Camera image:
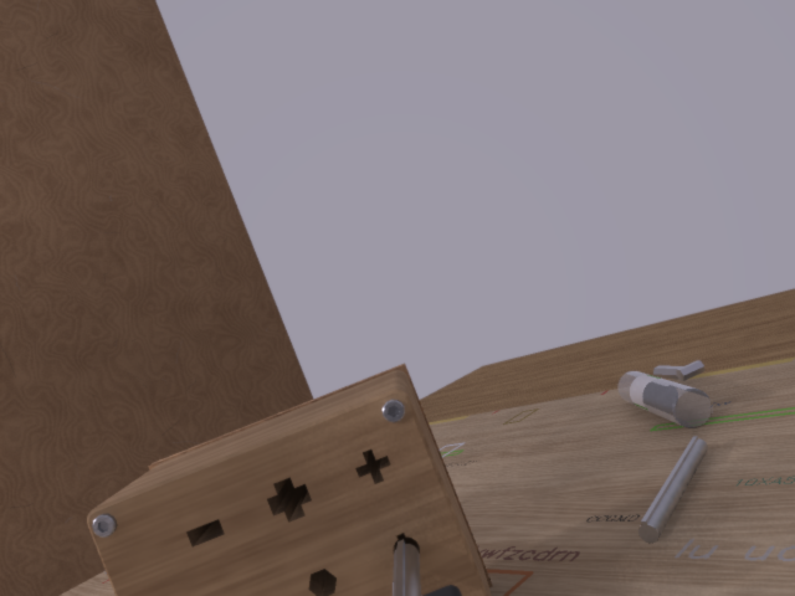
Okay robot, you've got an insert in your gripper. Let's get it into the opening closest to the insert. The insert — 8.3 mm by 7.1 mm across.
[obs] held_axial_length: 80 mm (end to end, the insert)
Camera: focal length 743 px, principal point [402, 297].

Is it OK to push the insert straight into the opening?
Yes. It's lined up and straight, so push it straight in.
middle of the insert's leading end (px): [406, 555]
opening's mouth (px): [406, 550]
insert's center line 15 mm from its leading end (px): [406, 575]
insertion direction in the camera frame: [0.00, 0.00, 1.00]
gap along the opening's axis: 4.3 mm
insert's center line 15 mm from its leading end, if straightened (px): [406, 575]
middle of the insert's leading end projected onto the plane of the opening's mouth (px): [406, 550]
